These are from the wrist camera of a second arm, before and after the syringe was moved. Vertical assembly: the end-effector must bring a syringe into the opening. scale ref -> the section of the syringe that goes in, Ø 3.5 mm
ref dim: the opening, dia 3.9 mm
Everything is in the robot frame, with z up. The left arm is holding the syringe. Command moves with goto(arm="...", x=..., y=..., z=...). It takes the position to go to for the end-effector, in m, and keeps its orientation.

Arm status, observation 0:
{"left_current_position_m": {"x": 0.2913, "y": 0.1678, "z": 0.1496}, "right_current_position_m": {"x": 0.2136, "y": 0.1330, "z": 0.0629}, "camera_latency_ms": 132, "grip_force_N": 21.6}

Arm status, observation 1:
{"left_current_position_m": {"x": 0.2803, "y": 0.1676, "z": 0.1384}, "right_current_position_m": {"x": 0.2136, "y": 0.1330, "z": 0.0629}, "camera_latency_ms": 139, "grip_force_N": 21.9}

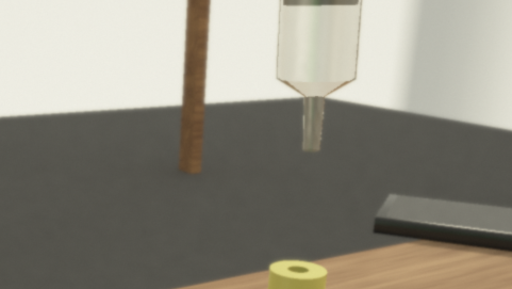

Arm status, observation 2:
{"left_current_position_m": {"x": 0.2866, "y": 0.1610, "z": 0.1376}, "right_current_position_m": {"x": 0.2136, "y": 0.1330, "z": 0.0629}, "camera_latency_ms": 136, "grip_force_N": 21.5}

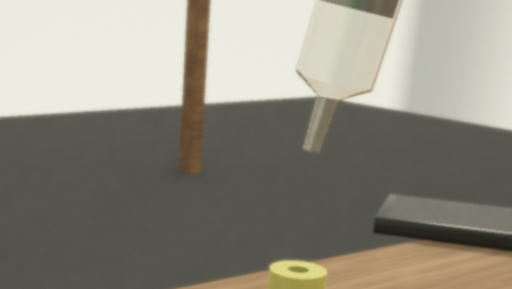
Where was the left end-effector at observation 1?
{"x": 0.2803, "y": 0.1676, "z": 0.1384}
